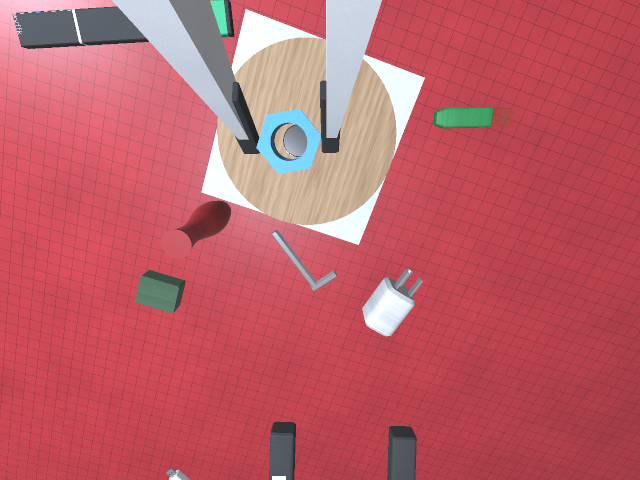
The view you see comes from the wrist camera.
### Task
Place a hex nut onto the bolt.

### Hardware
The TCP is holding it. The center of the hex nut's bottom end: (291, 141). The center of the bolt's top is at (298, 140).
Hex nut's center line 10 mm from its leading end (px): (289, 141)
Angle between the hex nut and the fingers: 30°
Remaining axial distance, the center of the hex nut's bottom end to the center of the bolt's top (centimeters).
Can't tell exactly when looking along the axis: probably 0 to 1.8 cm. A look from the side would settle it.
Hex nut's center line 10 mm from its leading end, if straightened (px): (289, 141)
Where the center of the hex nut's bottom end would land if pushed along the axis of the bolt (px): (291, 141)
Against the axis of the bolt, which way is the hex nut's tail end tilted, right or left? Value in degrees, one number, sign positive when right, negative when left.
0
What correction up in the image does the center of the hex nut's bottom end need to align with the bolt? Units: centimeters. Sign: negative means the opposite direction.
0.0
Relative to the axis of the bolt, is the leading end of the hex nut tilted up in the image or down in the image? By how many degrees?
0°
